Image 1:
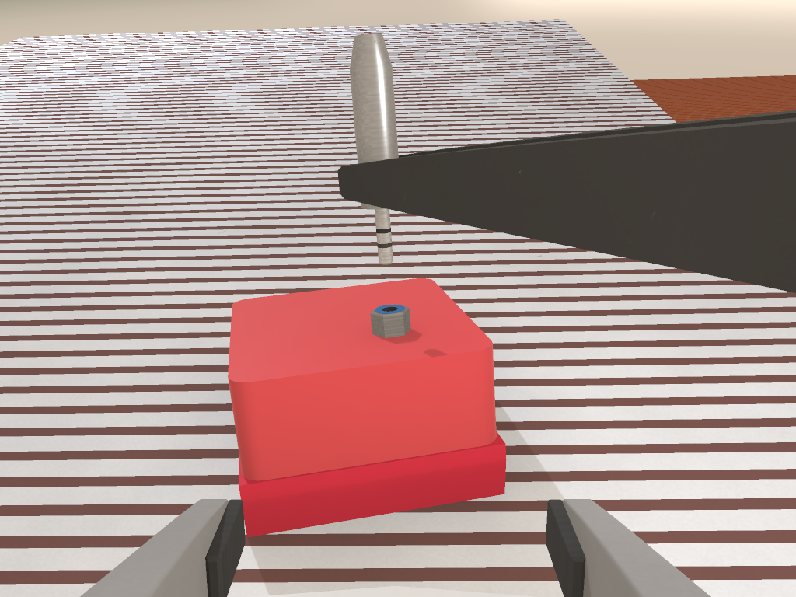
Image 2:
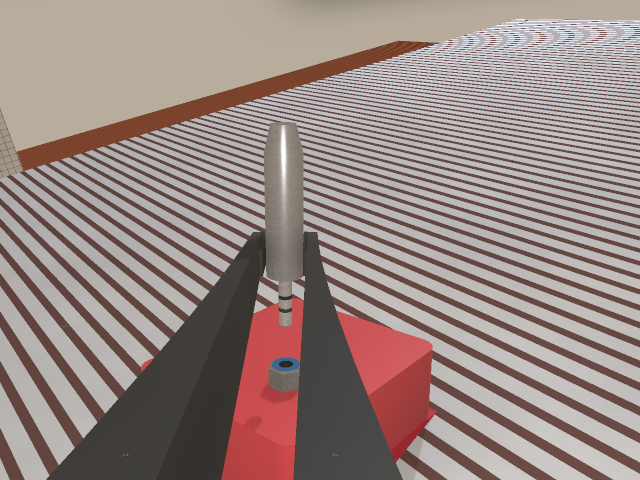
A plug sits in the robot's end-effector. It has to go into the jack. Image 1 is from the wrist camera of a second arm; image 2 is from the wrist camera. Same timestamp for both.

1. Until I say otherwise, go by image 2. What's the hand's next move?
It's lined up and straight, so guide it straight in.
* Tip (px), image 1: (386, 263)
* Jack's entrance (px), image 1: (389, 309)
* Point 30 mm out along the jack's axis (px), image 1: (380, 187)
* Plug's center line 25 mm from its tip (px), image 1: (378, 158)
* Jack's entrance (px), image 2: (285, 364)
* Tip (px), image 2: (285, 324)
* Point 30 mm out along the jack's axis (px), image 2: (284, 258)
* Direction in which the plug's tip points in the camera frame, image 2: [0.00, 0.95, 0.30]
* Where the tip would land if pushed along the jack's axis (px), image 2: (286, 364)
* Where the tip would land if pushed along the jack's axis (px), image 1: (389, 309)
